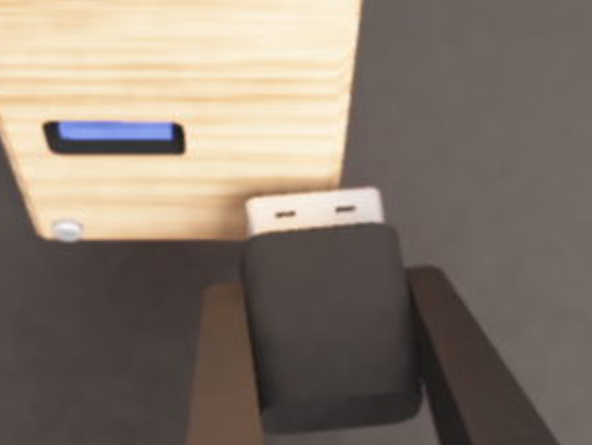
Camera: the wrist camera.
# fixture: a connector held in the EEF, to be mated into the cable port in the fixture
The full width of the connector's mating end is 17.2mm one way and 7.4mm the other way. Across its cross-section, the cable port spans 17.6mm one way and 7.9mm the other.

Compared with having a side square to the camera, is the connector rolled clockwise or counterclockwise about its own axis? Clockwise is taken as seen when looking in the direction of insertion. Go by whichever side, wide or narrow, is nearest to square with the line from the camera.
Clockwise
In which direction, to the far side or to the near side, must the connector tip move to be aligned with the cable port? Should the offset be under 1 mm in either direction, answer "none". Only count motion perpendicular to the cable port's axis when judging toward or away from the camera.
Near side
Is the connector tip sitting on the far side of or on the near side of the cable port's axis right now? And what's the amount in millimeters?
7.3 mm to the far side
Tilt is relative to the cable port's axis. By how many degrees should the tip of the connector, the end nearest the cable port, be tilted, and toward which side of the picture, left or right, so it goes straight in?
6.3° to the right
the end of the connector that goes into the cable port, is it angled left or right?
left
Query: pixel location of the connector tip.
(311, 206)
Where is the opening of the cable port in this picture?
(115, 138)
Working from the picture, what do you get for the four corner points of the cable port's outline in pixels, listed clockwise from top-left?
(38, 120), (184, 121), (187, 156), (49, 155)
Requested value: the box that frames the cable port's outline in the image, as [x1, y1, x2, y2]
[38, 120, 187, 156]
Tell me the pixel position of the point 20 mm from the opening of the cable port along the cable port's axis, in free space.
(102, 283)
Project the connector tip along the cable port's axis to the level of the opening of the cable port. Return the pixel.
(311, 177)
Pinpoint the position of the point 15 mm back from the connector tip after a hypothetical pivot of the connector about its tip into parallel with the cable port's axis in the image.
(313, 312)
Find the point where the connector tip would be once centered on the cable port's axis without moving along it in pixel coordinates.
(112, 169)
